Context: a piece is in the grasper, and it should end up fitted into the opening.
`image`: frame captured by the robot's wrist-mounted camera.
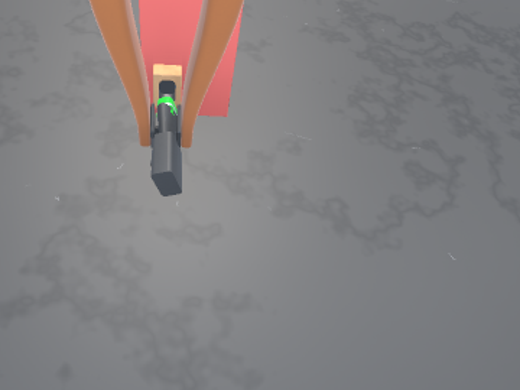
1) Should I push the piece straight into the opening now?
Not yet. Swing the piece's tail end 3° toward the viewer, pivoting on its tip. Turn it 19° clockwise, as seen from its tail end. Shift the piece 3.0 mm toward the viewer. Then slide it straight in.

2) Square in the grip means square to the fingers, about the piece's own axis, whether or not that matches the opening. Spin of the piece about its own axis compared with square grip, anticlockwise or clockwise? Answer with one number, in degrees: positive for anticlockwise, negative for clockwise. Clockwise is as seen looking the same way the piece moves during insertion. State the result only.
+19

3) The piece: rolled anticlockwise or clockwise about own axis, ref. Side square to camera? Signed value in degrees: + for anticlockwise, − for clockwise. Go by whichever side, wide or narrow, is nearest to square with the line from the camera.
+20

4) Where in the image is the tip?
(167, 107)

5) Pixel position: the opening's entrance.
(167, 91)

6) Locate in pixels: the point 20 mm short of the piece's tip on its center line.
(167, 138)

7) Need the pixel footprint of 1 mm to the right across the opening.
2.1

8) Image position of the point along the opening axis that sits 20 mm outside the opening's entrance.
(166, 120)

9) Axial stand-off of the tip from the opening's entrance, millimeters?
7.3 mm

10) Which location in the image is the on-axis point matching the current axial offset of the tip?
(167, 101)
